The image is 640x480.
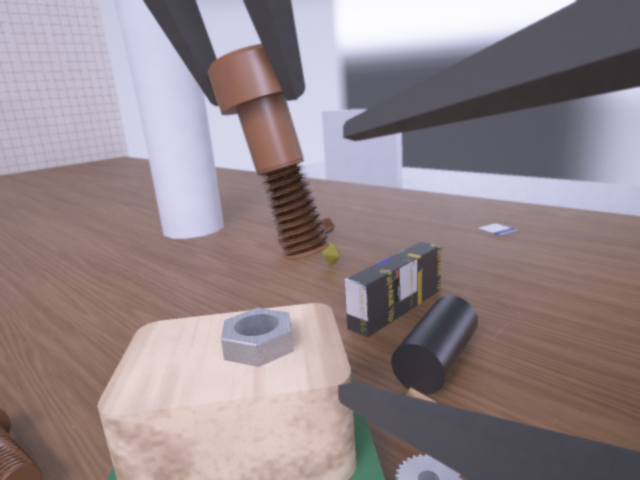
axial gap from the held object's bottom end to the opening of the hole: 30 mm
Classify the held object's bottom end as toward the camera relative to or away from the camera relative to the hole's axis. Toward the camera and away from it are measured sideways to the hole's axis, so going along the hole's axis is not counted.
toward
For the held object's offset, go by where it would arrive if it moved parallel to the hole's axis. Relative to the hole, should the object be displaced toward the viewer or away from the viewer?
Away from the viewer
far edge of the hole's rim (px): (256, 314)
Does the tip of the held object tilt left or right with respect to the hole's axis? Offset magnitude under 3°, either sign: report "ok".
right
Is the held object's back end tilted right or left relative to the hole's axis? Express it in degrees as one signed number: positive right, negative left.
-12
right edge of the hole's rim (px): (279, 321)
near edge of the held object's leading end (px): (308, 256)
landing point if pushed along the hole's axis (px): (314, 335)
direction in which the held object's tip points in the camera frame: [0.29, 0.94, 0.18]
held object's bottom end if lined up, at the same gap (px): (246, 245)
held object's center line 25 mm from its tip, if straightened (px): (300, 174)
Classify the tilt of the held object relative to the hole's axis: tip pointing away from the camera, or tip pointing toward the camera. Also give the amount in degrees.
9° toward
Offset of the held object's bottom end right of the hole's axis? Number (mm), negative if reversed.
20
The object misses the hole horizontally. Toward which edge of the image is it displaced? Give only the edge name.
right
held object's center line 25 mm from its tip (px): (283, 176)
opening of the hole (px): (256, 324)
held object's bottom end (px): (307, 251)
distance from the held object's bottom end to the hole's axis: 24 mm
